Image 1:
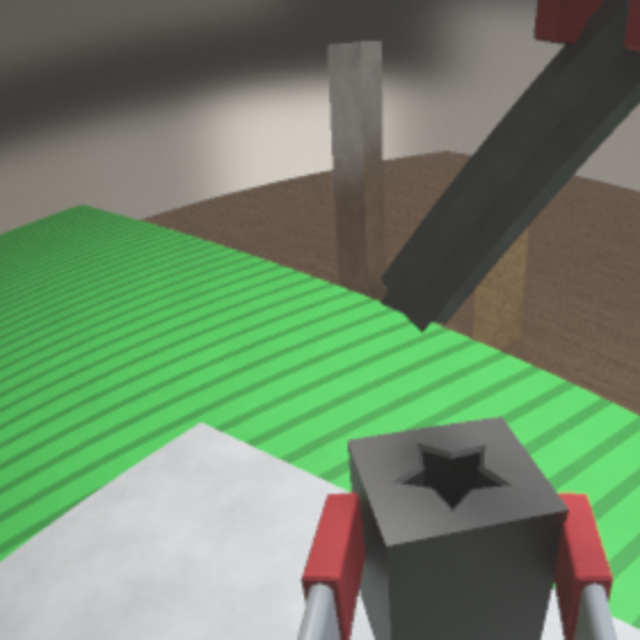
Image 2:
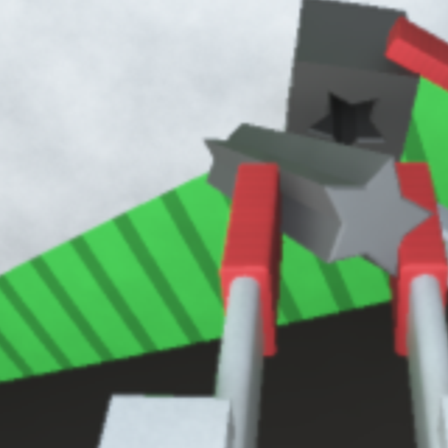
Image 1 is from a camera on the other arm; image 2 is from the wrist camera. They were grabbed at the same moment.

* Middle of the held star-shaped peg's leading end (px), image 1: (409, 307)
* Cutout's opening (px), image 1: (451, 471)
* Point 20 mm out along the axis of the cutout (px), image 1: (455, 391)
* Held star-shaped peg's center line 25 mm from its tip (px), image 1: (471, 227)
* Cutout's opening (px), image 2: (348, 125)
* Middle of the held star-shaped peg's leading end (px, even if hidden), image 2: (232, 157)
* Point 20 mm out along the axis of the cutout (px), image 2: (349, 160)
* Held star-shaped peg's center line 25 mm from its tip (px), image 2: (254, 167)
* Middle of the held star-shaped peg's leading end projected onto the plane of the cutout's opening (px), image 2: (241, 112)
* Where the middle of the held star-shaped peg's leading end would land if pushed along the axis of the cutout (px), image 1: (408, 398)
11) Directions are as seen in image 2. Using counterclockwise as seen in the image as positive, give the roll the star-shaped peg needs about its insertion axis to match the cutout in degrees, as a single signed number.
-24
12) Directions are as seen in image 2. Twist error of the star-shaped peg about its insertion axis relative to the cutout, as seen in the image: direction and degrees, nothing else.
counterclockwise 24°
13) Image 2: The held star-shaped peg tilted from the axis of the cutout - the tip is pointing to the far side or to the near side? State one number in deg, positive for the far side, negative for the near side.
+29
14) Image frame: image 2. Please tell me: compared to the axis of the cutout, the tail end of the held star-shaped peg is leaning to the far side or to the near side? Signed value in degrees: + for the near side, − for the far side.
+29
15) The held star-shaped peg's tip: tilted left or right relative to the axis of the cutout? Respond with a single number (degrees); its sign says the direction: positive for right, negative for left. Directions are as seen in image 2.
-17
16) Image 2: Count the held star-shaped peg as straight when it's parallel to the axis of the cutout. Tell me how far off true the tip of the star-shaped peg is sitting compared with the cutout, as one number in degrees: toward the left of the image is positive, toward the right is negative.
17°
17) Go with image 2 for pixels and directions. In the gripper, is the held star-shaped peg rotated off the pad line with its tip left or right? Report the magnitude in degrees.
20° left
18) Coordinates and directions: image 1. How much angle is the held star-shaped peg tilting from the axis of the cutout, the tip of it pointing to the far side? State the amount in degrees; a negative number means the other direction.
+7
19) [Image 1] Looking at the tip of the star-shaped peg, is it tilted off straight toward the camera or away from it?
Away
